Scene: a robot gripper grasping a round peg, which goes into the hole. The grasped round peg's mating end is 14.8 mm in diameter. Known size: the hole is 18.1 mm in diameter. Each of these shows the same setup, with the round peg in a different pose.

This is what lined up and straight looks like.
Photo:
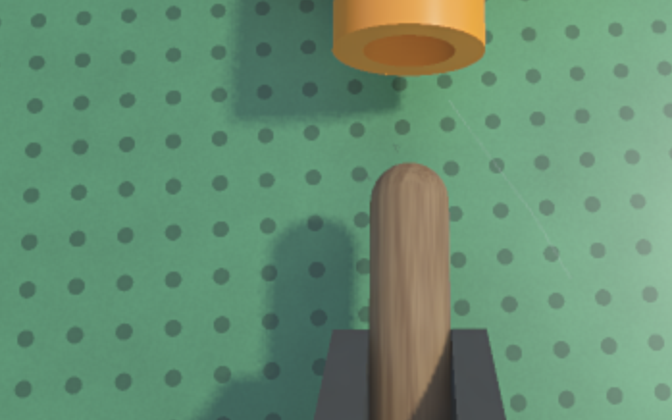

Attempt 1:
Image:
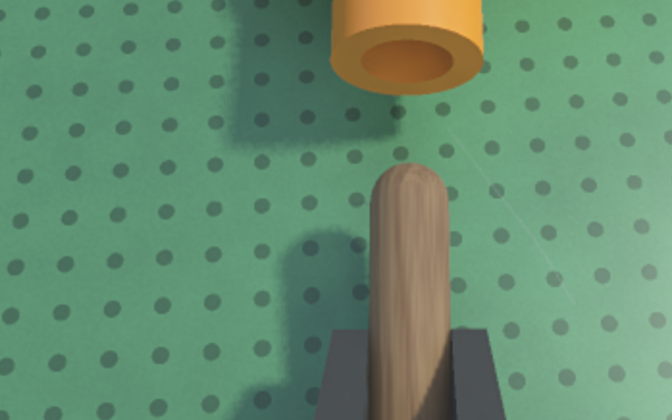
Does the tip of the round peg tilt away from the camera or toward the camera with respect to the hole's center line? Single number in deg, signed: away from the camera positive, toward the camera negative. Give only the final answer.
-8
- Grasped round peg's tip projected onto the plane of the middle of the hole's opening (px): x=409, y=68
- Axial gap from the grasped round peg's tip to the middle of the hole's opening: 20.3 mm

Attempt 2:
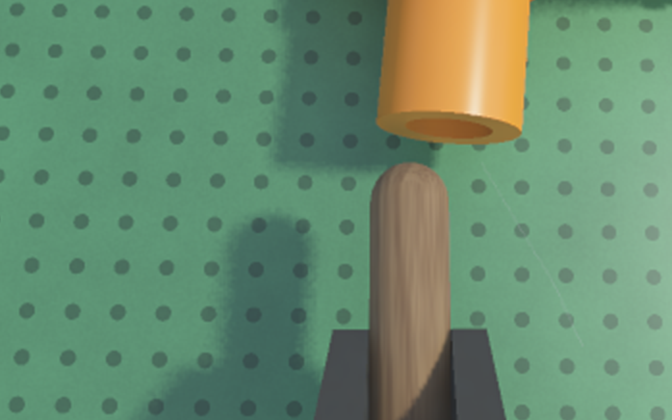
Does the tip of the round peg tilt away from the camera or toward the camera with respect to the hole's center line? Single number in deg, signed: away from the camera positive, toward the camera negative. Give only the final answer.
+3
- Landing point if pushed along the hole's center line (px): x=414, y=110
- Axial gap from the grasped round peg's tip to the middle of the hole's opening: 10.4 mm
